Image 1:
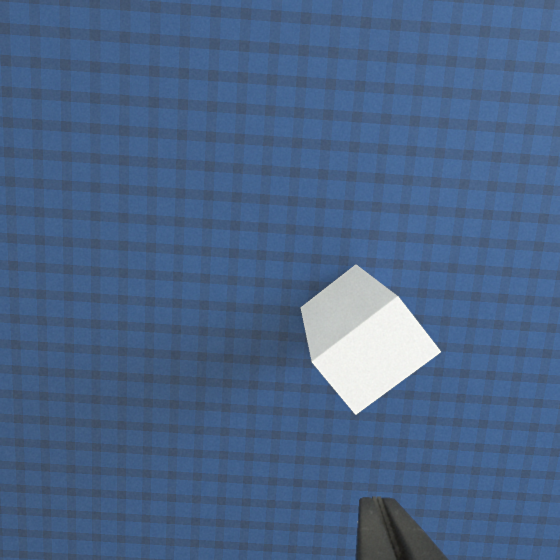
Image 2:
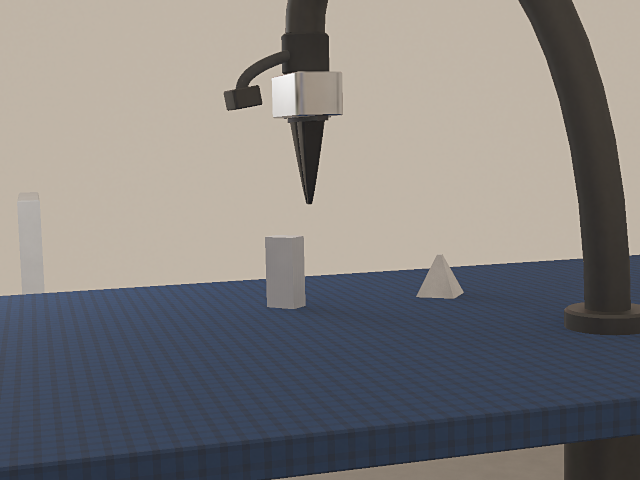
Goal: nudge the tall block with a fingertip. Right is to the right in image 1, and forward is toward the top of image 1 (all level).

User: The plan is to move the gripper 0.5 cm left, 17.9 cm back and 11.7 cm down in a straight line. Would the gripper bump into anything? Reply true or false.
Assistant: true
